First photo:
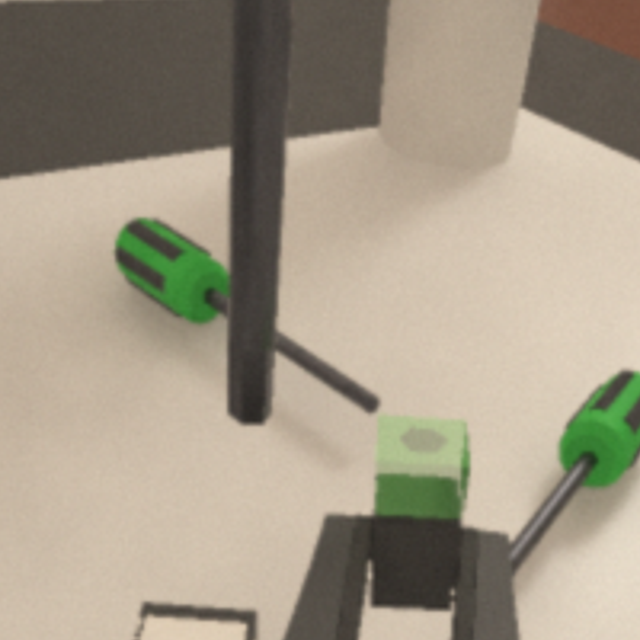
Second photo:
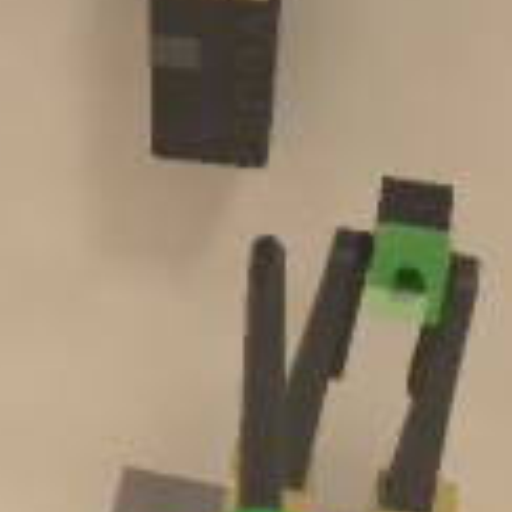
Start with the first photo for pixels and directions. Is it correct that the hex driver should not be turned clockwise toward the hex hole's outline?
No
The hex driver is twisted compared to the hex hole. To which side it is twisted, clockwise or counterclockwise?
Counterclockwise
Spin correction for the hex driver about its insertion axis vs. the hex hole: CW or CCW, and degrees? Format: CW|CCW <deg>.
CW 15
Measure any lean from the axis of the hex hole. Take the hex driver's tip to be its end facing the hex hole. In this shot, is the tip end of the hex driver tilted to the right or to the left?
It's tilted to the left.
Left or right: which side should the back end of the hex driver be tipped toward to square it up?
Left
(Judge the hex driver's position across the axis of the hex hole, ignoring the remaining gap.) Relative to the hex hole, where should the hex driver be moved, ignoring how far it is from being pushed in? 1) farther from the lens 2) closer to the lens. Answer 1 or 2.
2
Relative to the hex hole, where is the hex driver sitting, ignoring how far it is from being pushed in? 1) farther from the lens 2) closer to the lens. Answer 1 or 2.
1
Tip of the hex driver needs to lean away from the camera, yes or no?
Yes
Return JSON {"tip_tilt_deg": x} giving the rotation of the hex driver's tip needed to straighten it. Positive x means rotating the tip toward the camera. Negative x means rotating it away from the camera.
{"tip_tilt_deg": -2}
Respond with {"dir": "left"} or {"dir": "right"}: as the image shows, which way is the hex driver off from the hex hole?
{"dir": "left"}
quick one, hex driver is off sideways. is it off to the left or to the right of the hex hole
to the left
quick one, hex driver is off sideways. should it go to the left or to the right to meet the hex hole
to the right
